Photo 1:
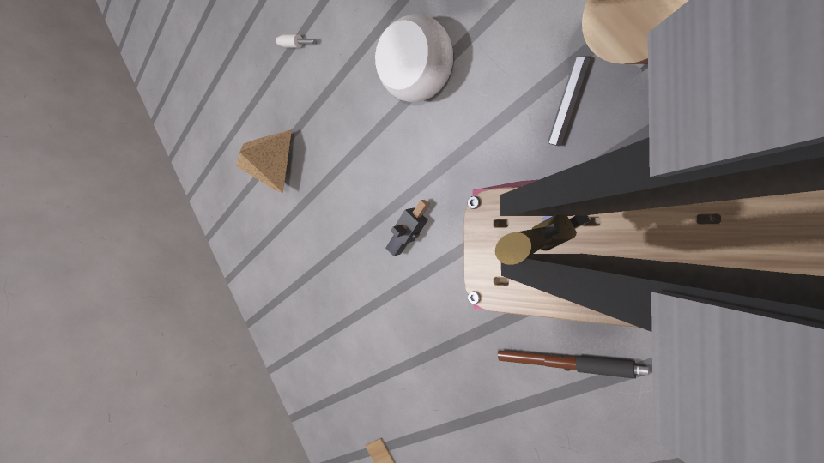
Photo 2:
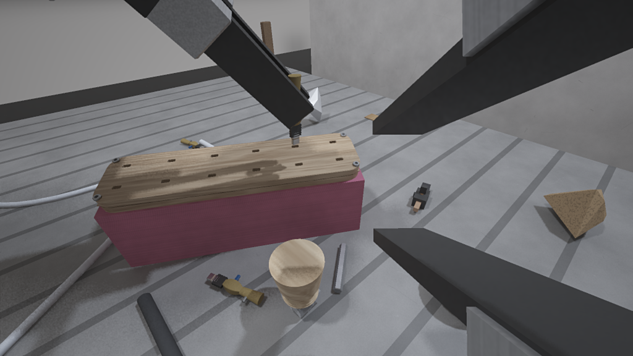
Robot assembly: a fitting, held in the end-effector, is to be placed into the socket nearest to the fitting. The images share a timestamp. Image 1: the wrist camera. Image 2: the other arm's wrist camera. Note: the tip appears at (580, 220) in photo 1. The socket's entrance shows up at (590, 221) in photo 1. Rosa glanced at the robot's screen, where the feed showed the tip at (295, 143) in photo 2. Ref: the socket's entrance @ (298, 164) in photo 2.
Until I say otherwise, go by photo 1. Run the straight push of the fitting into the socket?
Not yet. Swing the fitting's rear end 4 degrees to the right and 9 degrees toward the top of the picture, pivoting on its tip. Turn it 27 degrees clockwise, as seen from its rear end. Shift the fitting 2 mm to the left and 1 mm toward the top of the picture. Then push it straight in.
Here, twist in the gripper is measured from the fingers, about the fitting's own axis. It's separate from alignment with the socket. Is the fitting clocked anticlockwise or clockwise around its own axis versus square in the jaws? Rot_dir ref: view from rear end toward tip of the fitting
Anticlockwise
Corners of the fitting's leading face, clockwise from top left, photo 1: (570, 221), (587, 212), (591, 220), (574, 229)
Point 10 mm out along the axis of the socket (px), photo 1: (584, 220)
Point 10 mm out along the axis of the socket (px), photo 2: (298, 155)
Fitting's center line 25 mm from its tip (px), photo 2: (295, 113)
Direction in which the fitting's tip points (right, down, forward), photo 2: [-0.04, 0.80, 0.60]
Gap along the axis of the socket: 22 mm
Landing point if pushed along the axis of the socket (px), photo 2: (296, 164)
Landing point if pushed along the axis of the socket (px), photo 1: (595, 222)
